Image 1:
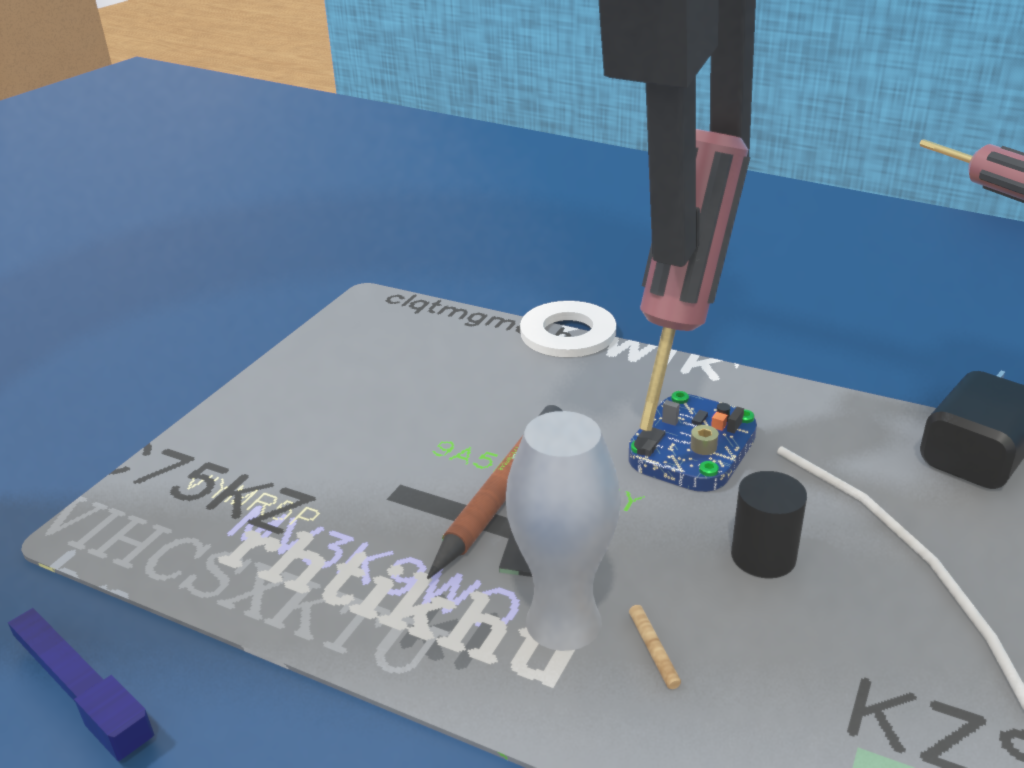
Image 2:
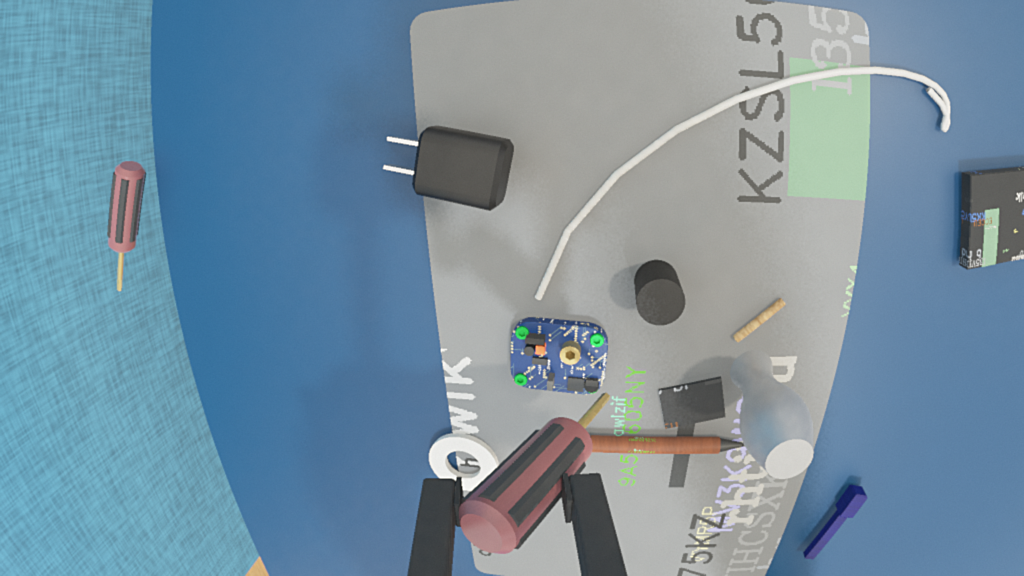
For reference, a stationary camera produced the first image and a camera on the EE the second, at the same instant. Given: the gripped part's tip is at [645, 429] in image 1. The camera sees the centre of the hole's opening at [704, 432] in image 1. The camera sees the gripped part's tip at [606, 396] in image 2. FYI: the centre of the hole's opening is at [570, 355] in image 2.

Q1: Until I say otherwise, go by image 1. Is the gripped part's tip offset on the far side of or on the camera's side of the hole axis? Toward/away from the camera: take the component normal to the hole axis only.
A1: camera's side

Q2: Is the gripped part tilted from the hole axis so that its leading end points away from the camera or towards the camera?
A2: towards

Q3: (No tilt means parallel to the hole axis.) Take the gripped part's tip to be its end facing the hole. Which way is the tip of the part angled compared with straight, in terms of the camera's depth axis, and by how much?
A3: Toward the camera, 19°

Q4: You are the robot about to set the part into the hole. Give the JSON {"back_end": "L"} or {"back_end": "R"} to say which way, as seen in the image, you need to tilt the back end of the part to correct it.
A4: {"back_end": "L"}

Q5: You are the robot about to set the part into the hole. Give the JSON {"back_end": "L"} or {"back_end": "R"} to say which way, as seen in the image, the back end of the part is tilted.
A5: {"back_end": "R"}
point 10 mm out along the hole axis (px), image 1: [707, 409]
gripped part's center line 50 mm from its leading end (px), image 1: [679, 285]
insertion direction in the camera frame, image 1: [0.03, 0.83, 0.55]
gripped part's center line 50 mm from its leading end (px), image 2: [555, 454]
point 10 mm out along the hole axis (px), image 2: [567, 366]
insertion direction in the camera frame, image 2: [0.20, -0.35, 0.92]
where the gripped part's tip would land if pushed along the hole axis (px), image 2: [606, 386]
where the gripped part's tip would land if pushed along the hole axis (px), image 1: [644, 448]
